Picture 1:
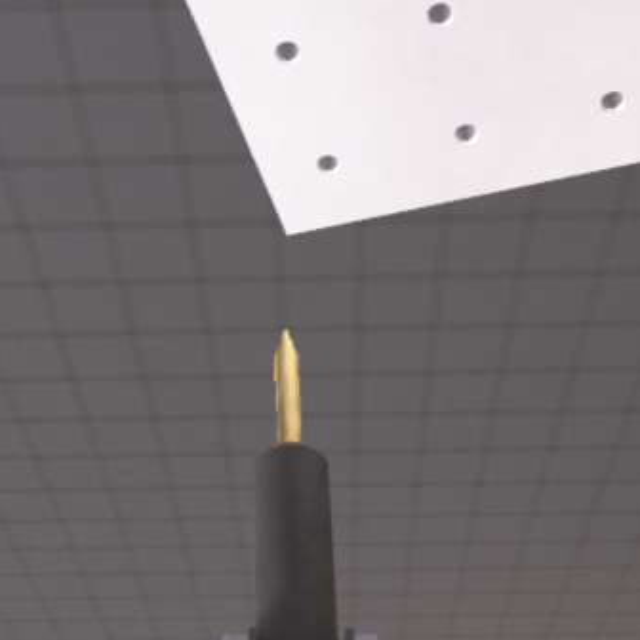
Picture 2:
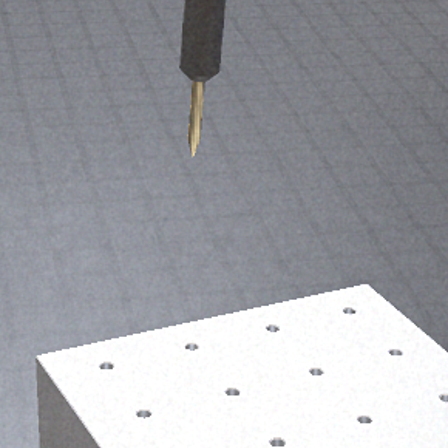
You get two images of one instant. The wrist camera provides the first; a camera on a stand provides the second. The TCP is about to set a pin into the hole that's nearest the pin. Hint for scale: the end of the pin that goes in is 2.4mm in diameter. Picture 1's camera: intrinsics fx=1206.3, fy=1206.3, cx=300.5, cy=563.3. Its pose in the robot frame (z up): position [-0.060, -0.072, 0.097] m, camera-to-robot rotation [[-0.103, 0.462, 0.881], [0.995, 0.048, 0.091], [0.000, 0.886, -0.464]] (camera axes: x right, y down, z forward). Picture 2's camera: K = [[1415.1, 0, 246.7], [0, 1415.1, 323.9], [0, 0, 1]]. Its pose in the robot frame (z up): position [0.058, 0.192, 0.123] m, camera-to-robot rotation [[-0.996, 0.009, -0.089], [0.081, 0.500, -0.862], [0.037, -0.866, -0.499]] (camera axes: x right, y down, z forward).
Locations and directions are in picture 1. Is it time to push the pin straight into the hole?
No. Tilt the pin's tail end 2° left and 3° to the far side, pivoting on its tip. Move the pin 0.6 mm to the near side. Then push it straight in.
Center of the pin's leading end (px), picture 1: (285, 330)
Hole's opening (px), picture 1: (287, 52)
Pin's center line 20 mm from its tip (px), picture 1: (291, 483)
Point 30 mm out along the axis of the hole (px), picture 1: (286, 235)
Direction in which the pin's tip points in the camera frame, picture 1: [-0.04, -0.86, 0.51]
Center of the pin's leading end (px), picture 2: (192, 156)
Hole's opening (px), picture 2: (192, 346)
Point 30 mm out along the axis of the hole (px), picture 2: (194, 217)
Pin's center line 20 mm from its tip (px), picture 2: (200, 59)
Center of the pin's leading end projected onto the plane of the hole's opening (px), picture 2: (189, 346)
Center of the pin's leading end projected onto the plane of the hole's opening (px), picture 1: (287, 56)

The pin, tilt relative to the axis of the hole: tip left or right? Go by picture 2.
Left

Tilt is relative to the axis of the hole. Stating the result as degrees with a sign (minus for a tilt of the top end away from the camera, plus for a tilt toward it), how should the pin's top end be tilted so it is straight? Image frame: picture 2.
-2°

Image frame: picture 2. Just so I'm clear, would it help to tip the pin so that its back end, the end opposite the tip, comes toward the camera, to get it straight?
No

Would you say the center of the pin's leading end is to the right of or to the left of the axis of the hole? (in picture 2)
Left
